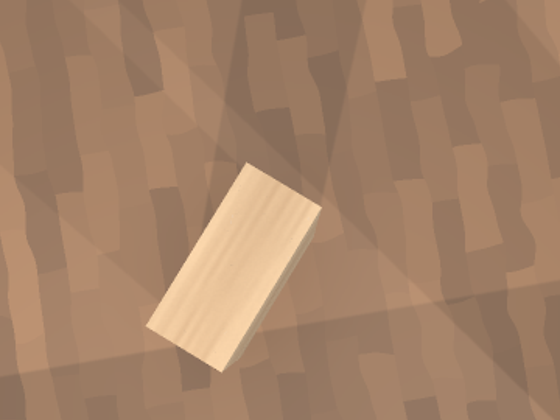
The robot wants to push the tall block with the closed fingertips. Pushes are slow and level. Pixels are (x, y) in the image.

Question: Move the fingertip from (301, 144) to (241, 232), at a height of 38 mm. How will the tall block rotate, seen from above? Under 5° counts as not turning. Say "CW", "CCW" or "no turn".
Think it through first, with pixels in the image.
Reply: In the image, it goes mostly down.
The center of mass is at (243, 274).
The push's line passes left of the center of mass.
Pushing down, left of the center of mass, turns it counterclockwise.
Answer: CCW
